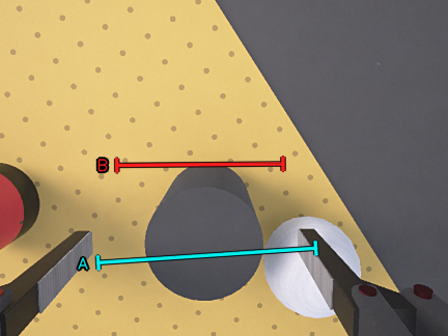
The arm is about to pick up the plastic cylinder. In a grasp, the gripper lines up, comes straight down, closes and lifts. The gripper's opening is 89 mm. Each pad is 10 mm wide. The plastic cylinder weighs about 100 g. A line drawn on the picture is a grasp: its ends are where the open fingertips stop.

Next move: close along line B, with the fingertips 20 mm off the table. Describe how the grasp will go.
A finger catches its edge, and pushes it aside.
